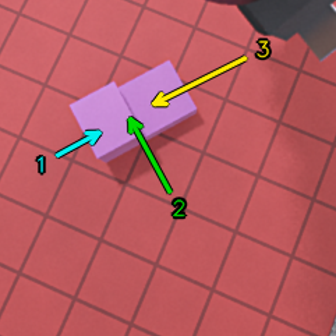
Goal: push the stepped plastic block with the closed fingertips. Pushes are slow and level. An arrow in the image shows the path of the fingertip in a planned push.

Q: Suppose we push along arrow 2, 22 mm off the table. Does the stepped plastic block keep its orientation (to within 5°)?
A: Yes.

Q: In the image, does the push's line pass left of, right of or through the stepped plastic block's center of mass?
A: Through it

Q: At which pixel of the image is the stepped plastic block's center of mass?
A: (128, 114)

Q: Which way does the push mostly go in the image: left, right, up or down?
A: up

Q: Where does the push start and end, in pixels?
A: From (169, 191) to (130, 119)
